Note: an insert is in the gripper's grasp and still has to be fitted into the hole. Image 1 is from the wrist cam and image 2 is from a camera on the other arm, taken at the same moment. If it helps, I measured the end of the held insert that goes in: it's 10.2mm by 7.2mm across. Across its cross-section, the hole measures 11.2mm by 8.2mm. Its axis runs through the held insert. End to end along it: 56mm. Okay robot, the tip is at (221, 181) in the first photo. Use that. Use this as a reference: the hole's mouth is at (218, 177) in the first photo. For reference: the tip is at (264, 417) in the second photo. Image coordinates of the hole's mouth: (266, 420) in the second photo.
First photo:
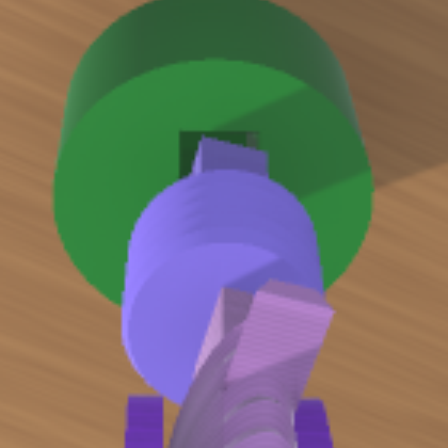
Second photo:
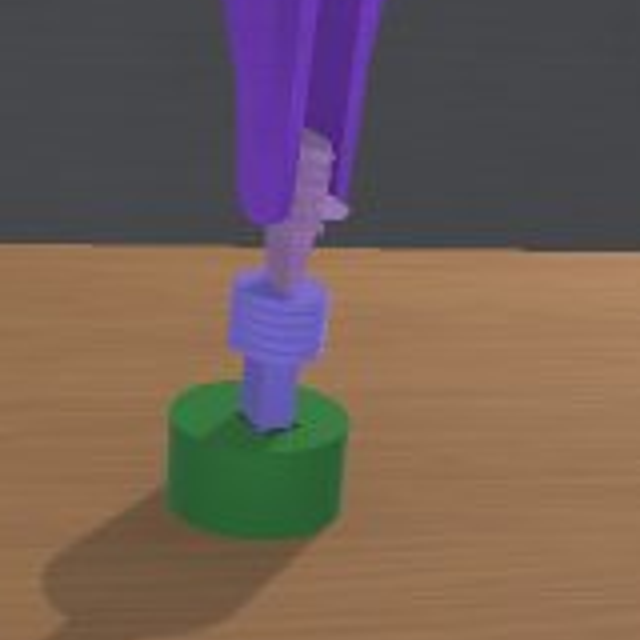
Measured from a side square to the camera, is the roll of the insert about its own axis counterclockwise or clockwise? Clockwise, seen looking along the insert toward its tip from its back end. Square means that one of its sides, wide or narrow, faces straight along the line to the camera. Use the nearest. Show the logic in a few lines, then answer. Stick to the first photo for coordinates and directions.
Across its tip, its midline runs from (191, 174) to (251, 189)
Square to the camera, that would run from (190, 182) to (252, 181)
So it's rolled about 16° clockwise
=> clockwise
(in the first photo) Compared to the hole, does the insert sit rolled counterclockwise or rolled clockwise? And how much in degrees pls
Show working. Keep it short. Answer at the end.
Across its tip, its midline runs from (191, 174) to (251, 189)
Matched to the hole, that would run from (190, 180) to (252, 182)
So it's rolled about 14° clockwise
=> clockwise, 14 degrees
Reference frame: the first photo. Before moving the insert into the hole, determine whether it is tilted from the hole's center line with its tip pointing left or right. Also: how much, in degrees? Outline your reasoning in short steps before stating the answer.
Tip at (221, 181)
30 mm back along its center line: (223, 346)
If it were straight, that would be at (234, 360)
The difference has a component of 9.7 px left
At about 11.31 px/mm, that's 9.7 / 11.31 = 0.9 mm
Its back end leans asin(0.9 / 30) = 2° that way, so its tip points right
=> right, 2 degrees
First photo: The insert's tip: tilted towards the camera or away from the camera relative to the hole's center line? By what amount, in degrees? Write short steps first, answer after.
If it were straight, the insert would be seen about 32° from end-on
It's seen about 29° from end-on
Its back end leans 32 - 29 = 3° towards the camera, so its tip points away from the camera
=> away, 3 degrees
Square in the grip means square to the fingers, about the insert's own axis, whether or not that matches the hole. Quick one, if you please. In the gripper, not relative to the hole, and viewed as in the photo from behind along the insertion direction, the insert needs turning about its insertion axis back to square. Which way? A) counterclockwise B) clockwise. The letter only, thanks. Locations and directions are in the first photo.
A
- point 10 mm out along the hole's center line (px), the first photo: (221, 228)
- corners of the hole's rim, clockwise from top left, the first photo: (182, 132), (258, 134), (253, 220), (180, 219)
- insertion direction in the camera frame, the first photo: [0.03, -0.45, 0.89]
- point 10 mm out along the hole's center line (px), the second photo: (269, 373)
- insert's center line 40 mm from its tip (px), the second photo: (290, 222)
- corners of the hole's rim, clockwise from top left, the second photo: (233, 413), (267, 406), (300, 427), (266, 434)
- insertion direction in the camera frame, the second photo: [-0.06, 0.93, 0.37]
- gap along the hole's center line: 0.5 mm
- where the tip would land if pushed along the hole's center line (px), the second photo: (264, 420)
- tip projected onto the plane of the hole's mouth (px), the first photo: (221, 179)
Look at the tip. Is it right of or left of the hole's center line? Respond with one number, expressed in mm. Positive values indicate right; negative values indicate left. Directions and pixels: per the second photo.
-0.4
